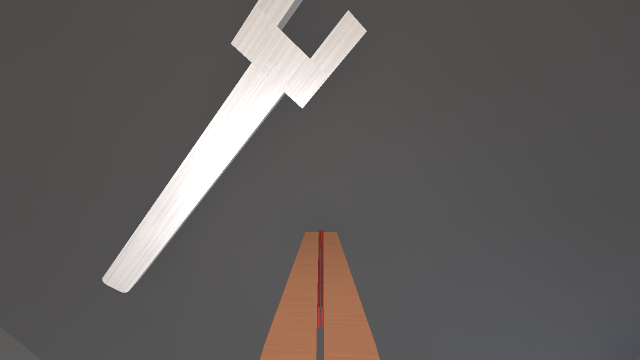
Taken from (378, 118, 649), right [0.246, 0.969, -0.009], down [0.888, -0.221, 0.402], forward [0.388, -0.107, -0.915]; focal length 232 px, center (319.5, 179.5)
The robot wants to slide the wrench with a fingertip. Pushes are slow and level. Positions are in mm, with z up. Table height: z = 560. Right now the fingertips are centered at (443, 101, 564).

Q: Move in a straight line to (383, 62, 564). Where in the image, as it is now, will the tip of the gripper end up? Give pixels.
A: (178, 132)

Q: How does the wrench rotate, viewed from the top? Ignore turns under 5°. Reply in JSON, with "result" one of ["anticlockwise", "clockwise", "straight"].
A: {"result": "anticlockwise"}

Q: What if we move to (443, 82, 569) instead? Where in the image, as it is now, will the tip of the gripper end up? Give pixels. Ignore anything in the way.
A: (278, 255)
